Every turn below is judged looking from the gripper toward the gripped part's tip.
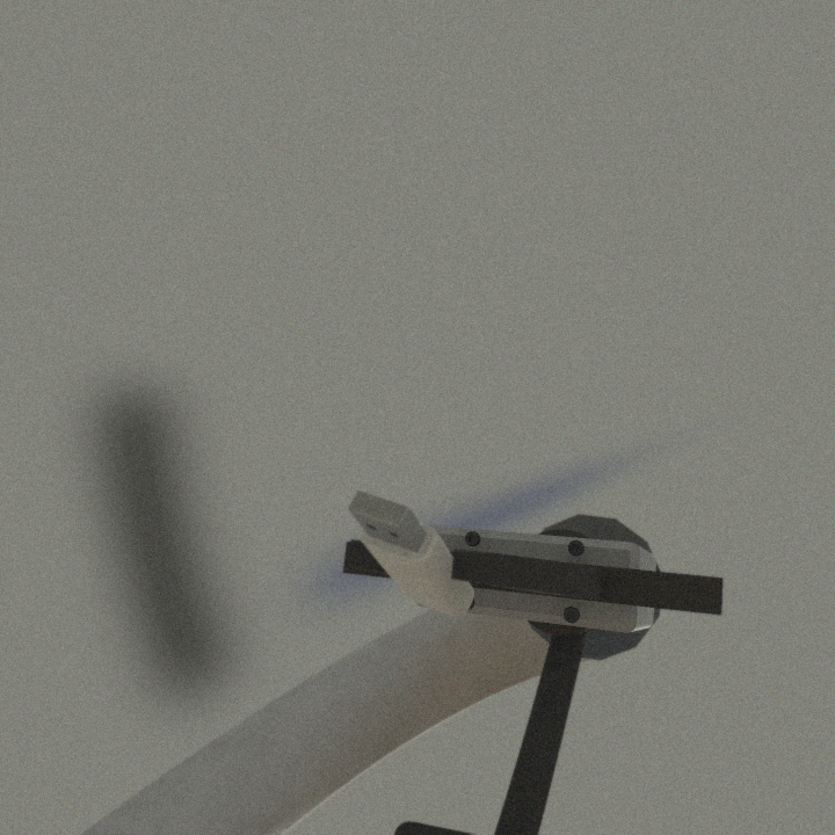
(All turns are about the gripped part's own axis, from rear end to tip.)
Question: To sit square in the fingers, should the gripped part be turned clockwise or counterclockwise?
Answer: Clockwise
